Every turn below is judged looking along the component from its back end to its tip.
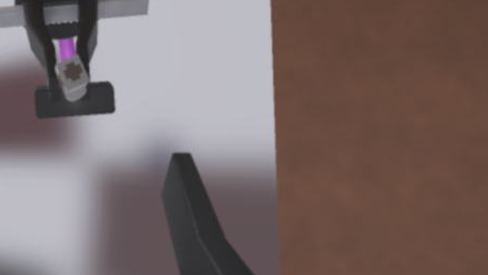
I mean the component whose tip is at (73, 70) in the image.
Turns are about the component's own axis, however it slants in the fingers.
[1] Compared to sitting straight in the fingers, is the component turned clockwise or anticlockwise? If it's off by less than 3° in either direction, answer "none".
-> clockwise
